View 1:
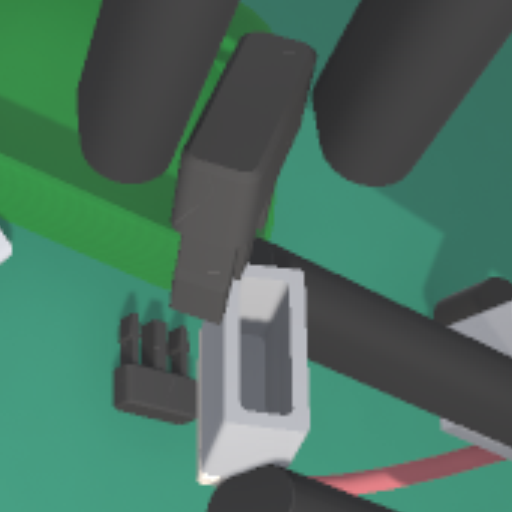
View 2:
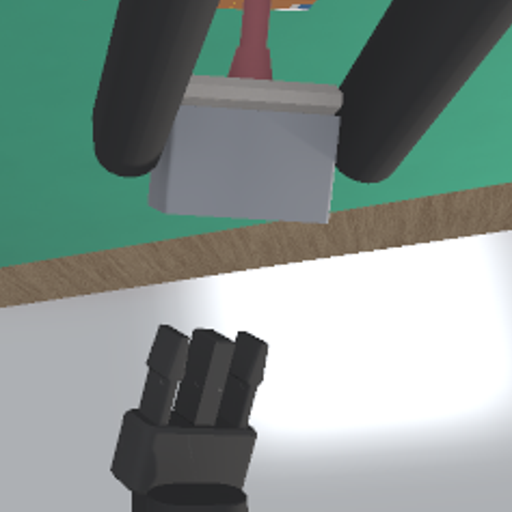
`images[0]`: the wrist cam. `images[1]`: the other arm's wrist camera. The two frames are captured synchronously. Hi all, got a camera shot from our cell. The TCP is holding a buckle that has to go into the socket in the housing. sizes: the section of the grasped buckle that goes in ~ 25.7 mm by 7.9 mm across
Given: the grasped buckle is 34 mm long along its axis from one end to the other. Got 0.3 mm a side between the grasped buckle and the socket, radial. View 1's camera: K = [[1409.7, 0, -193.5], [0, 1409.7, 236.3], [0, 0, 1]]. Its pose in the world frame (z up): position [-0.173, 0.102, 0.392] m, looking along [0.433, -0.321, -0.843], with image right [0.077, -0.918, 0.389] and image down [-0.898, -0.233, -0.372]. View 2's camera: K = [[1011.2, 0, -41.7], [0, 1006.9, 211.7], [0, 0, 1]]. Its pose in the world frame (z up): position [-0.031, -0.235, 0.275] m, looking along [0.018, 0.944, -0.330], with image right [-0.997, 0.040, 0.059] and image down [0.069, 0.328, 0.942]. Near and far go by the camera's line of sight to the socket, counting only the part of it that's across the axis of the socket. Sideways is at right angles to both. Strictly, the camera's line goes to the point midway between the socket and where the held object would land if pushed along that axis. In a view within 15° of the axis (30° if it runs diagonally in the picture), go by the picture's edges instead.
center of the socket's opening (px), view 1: (265, 343)
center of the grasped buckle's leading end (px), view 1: (218, 262)
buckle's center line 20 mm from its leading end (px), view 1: (237, 171)
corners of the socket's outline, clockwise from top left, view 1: (239, 275), (289, 281), (293, 416), (240, 410)
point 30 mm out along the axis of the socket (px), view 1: (309, 245)
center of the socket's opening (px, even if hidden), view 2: (235, 214)
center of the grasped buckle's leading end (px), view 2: (214, 334)
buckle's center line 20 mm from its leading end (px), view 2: (191, 422)
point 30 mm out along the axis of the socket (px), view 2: (219, 364)
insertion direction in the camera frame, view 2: [0.07, -0.99, -0.12]
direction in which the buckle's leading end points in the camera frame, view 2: [0.20, -0.96, -0.17]
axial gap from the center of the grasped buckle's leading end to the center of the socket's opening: 26.9 mm
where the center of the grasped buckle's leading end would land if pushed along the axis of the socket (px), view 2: (228, 206)
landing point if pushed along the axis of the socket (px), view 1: (187, 349)
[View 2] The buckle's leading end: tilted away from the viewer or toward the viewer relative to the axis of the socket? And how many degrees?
1 deg toward
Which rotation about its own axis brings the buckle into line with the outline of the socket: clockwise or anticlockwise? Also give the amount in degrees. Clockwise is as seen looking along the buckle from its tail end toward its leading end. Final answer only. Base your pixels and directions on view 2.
19 deg anticlockwise
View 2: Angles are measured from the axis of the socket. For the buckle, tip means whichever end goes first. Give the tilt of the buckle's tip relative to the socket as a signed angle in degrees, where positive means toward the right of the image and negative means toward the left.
+8°
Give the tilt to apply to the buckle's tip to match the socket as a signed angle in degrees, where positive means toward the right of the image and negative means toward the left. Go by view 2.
-8°
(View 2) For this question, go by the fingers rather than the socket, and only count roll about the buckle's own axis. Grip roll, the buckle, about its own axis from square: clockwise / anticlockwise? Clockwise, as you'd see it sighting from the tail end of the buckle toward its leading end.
clockwise
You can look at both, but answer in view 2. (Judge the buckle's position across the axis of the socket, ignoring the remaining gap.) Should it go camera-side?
Yes.
